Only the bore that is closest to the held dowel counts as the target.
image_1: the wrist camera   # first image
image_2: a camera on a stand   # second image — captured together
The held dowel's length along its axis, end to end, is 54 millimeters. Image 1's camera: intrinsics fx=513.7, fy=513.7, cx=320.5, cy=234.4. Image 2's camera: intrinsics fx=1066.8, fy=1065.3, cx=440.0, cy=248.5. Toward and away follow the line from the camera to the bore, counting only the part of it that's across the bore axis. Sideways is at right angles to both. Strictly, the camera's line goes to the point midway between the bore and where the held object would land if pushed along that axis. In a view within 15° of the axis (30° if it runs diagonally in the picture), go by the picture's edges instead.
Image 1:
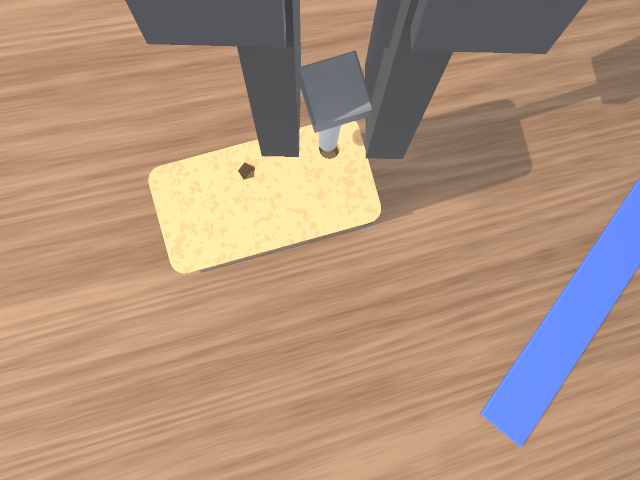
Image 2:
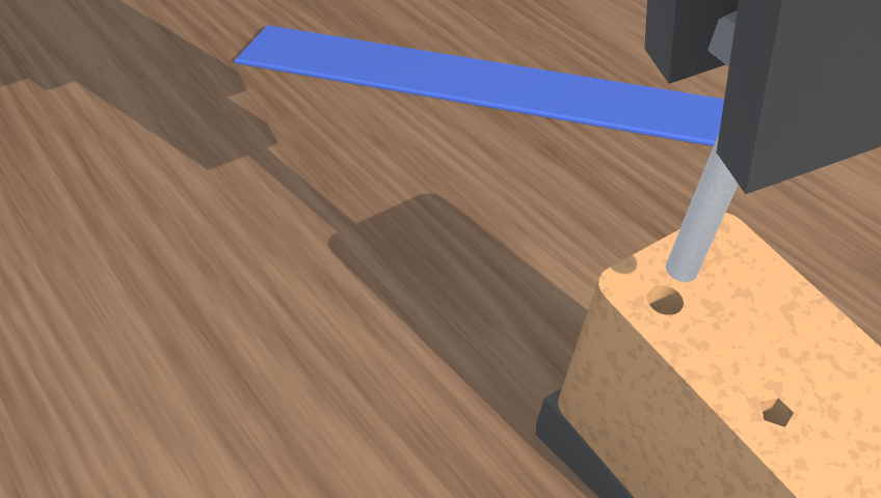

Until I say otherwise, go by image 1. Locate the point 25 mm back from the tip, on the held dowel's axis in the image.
[330, 122]
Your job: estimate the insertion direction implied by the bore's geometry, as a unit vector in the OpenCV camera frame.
[-0.02, 0.02, 1.00]
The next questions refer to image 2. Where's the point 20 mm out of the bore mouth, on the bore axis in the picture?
[695, 229]
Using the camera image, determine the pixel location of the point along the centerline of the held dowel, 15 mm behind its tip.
[705, 212]
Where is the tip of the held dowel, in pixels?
[681, 269]
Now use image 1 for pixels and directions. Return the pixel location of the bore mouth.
[329, 148]
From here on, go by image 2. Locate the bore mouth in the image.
[665, 300]
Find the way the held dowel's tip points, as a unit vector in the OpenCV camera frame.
[-0.09, 0.64, 0.77]
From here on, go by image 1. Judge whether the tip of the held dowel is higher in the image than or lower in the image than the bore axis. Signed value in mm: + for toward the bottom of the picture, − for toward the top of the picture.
0
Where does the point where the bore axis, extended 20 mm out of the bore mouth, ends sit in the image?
[331, 135]
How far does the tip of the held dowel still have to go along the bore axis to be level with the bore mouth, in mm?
10 mm
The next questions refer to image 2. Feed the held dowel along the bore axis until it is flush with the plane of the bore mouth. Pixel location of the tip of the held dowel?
[667, 303]
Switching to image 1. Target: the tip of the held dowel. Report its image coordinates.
[327, 142]
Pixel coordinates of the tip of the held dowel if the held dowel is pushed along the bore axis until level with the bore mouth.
[326, 148]
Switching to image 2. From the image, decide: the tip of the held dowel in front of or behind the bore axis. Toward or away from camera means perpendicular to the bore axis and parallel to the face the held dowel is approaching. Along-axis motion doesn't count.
In front
